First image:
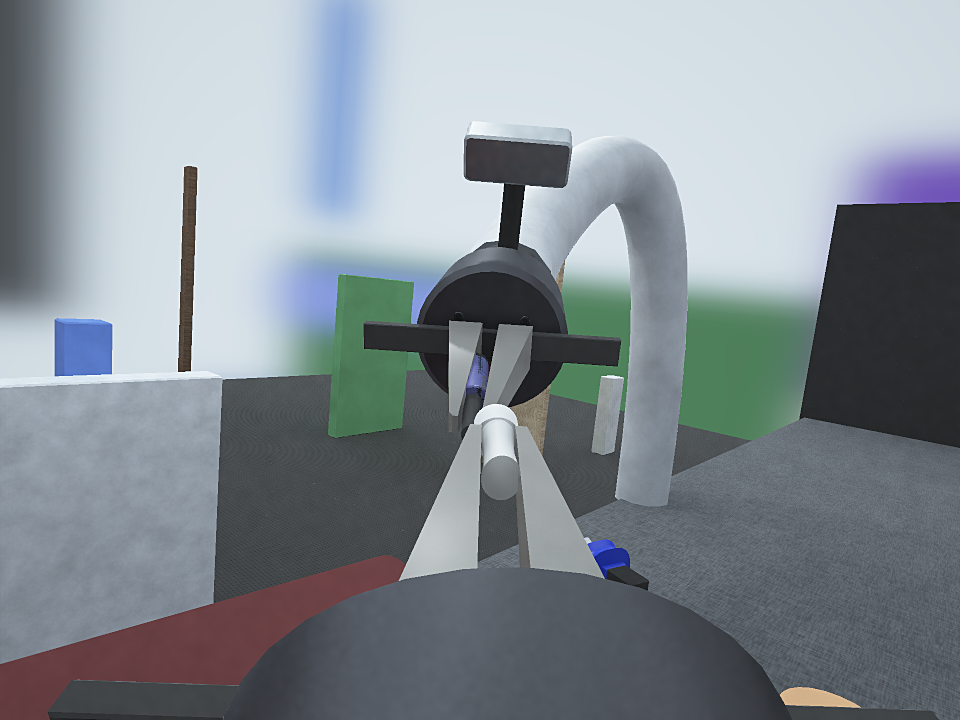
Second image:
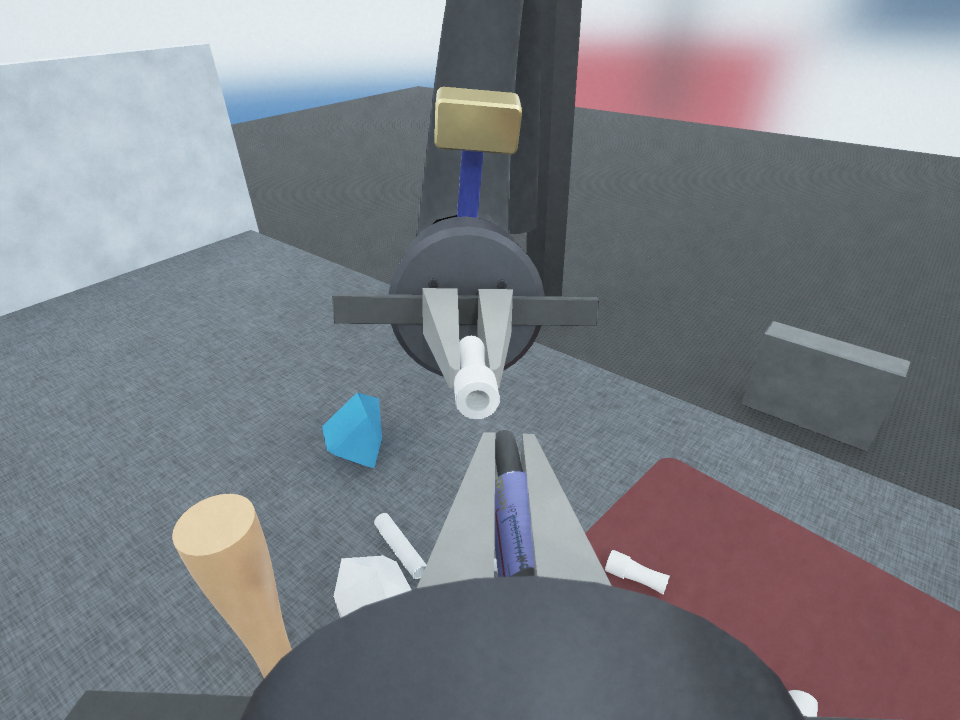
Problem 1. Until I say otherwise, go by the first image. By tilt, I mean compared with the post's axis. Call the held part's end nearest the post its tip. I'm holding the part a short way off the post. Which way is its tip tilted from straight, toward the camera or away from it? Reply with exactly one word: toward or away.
away
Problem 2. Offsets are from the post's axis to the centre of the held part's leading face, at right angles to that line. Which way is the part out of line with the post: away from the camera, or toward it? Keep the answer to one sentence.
It is out of line toward the camera.
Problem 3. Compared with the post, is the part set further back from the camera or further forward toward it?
Further forward
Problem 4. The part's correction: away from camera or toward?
Away from the camera.
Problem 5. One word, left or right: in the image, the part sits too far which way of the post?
right
